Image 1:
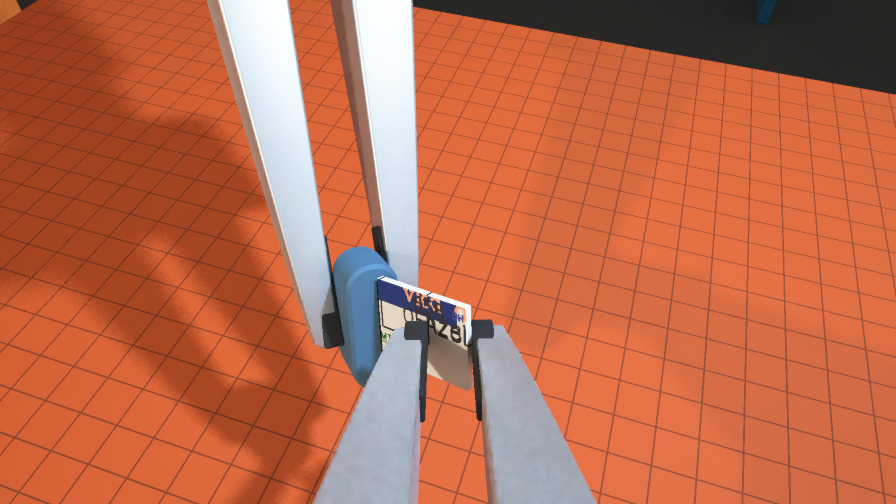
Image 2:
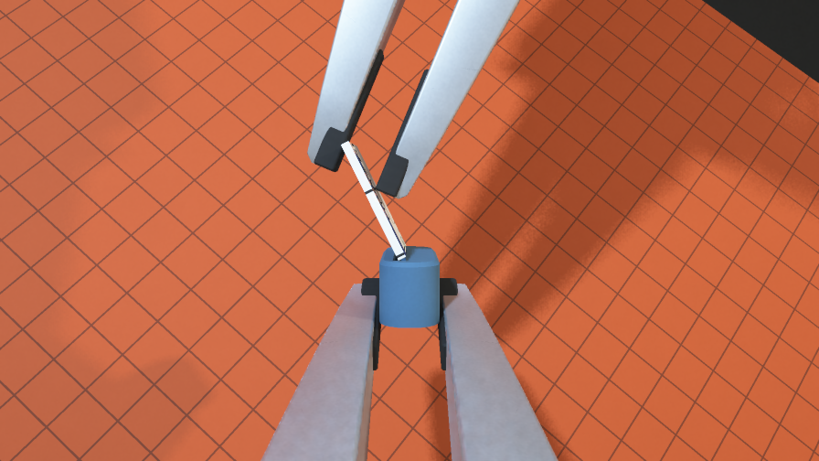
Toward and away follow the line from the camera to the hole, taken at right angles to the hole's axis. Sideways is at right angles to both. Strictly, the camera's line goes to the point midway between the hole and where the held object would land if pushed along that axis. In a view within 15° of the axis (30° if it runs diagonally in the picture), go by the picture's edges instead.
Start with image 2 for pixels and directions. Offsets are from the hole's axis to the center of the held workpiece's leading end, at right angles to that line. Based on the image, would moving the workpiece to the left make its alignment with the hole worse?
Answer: No
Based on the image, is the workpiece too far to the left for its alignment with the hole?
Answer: No
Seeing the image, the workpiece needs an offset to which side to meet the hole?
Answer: The left
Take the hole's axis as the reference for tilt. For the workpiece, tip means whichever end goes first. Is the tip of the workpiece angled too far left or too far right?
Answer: Too far right
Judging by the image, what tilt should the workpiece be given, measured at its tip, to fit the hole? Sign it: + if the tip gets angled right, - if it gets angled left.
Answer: -26.2°
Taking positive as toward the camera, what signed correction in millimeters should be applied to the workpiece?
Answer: -1.7 mm
